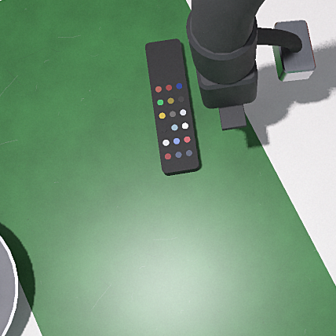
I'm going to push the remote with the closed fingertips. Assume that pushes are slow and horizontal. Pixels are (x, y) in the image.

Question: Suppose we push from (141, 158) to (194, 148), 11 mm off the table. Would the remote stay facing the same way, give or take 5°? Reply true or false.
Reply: false
